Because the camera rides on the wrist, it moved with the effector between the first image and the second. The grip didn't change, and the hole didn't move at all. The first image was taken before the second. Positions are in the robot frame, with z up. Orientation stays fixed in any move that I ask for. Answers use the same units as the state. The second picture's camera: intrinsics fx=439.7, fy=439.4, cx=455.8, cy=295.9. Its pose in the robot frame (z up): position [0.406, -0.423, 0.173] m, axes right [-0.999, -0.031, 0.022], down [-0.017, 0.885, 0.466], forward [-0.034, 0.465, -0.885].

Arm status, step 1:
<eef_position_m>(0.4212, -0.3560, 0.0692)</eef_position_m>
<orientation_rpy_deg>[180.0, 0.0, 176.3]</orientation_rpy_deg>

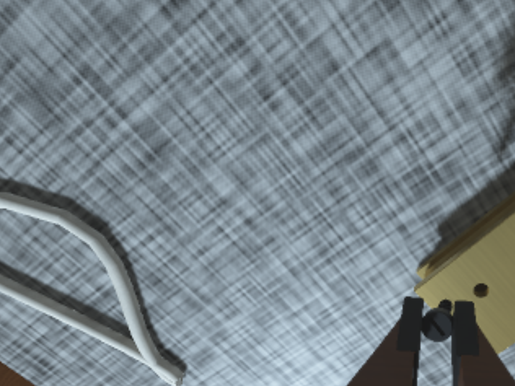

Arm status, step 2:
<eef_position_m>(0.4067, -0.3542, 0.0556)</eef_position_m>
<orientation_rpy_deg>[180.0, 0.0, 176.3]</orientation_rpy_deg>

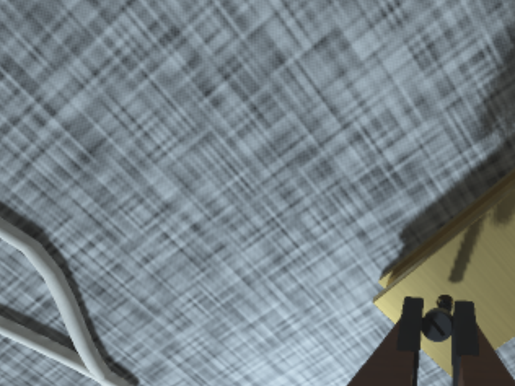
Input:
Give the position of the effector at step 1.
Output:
(0.4212, -0.3560, 0.0692)

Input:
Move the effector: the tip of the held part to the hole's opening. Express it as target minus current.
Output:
(0.0003, 0.0023, -0.0070)

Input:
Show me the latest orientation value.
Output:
[180.0, 0.0, 176.3]
